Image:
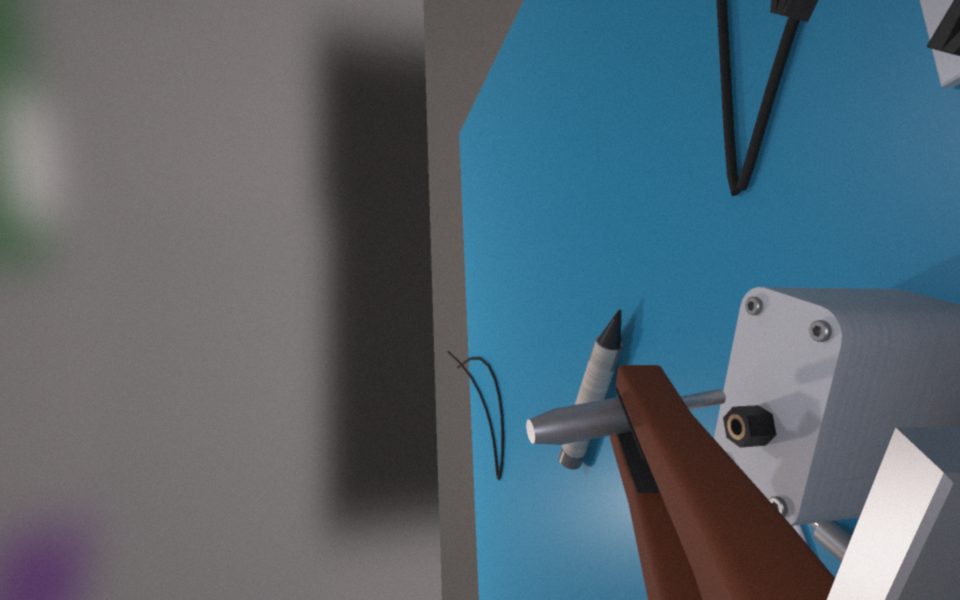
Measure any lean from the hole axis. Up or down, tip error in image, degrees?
Up 6.5°

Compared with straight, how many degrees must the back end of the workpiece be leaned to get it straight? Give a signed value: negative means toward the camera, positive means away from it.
-2.9°

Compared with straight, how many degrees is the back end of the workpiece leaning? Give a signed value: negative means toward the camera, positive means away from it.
+2.9°

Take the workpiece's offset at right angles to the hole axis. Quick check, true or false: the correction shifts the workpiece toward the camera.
True

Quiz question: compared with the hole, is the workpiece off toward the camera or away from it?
Away from it

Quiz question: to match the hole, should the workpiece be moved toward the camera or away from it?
Toward it

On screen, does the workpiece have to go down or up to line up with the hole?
Down

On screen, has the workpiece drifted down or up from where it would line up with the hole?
Up
